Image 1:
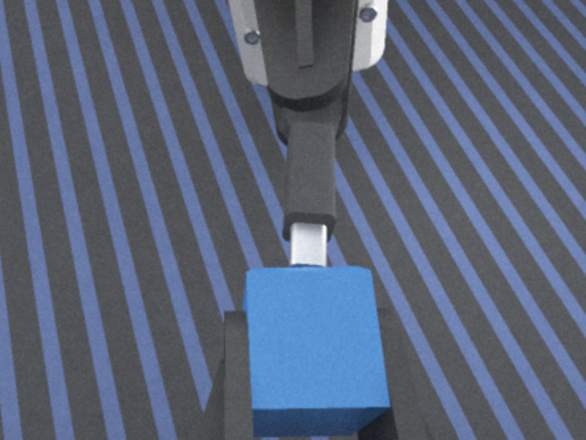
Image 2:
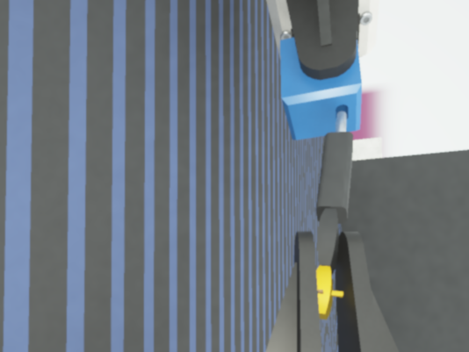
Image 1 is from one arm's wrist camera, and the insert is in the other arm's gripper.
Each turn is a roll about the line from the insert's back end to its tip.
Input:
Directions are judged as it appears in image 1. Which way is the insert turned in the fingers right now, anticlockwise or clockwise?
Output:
Clockwise
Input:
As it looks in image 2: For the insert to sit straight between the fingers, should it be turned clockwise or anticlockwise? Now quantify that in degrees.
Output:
Clockwise, 13°
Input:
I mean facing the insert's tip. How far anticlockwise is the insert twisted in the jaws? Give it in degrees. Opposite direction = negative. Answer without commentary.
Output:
-13
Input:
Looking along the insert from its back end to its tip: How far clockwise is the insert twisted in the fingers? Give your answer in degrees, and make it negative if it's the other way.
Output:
-13
